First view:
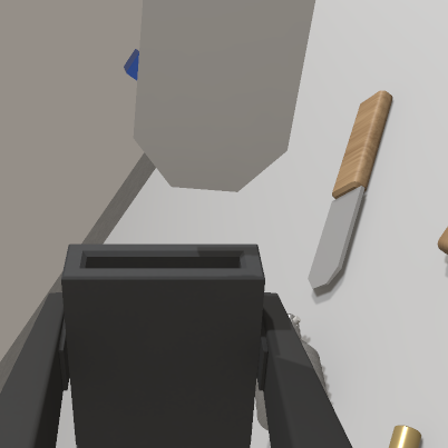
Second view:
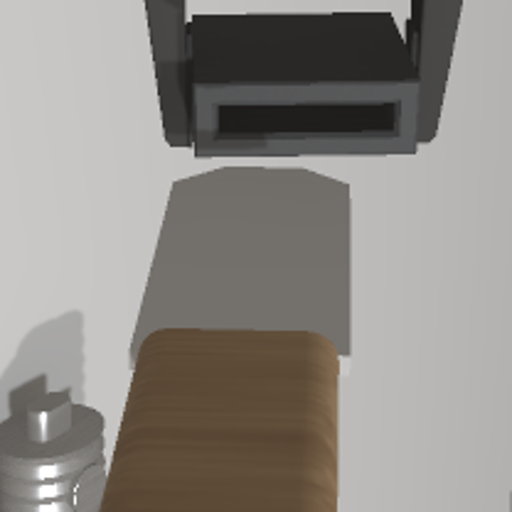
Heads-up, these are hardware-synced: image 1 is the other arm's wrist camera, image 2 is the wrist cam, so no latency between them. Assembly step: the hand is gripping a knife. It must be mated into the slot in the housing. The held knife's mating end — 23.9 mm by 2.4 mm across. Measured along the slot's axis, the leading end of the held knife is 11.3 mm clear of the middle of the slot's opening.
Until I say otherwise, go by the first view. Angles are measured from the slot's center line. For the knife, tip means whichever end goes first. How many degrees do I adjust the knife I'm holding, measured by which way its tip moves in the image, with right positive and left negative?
5.0°

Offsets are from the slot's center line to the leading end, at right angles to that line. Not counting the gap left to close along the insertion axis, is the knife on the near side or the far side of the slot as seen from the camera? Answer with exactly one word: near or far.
far

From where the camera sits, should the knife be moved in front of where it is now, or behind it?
in front

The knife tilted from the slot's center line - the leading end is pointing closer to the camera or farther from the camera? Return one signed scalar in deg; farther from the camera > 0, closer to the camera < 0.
-0.9

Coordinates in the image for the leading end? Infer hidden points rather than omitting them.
[204, 187]

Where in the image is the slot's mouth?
[163, 259]

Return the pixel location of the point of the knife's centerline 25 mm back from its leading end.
[224, 30]

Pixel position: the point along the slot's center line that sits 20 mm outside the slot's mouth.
[163, 146]

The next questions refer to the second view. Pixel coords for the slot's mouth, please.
[306, 120]

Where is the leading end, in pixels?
[263, 171]

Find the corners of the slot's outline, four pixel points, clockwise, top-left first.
[217, 107], [396, 104], [394, 132], [217, 135]

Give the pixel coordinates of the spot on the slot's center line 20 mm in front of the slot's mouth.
[316, 165]

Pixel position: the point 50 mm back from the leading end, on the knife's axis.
[244, 322]

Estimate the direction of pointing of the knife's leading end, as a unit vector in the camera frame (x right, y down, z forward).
[0.08, -0.53, 0.84]

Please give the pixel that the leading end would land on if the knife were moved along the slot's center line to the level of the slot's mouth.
[260, 145]

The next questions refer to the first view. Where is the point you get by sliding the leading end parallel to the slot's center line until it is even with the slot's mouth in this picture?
[202, 248]

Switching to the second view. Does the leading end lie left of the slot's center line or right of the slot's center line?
left

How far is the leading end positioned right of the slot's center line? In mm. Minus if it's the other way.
-7.2
